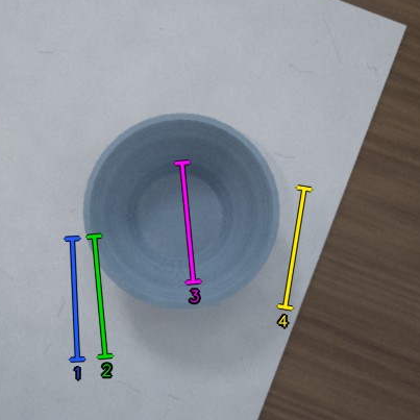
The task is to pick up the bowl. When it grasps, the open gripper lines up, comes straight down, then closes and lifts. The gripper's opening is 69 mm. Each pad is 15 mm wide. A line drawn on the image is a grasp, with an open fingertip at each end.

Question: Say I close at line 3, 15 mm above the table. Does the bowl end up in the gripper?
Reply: No.
